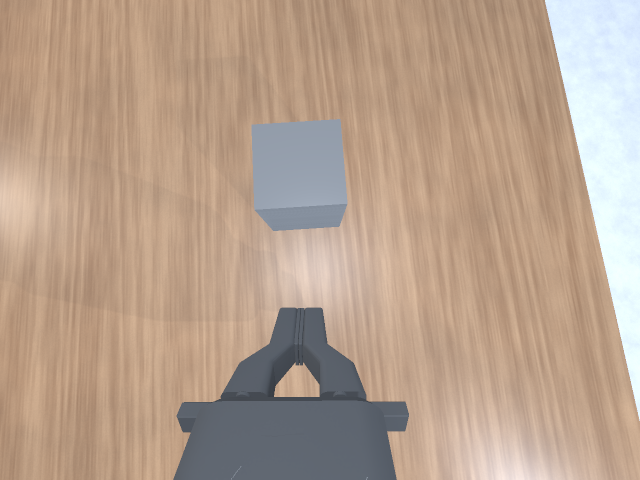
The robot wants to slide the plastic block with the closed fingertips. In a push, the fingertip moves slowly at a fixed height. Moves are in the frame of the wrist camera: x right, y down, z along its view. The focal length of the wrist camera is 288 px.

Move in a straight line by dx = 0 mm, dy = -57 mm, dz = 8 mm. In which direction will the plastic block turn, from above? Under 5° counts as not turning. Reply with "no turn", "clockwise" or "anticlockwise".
no turn

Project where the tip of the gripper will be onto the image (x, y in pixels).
[302, 215]

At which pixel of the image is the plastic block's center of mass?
[302, 183]
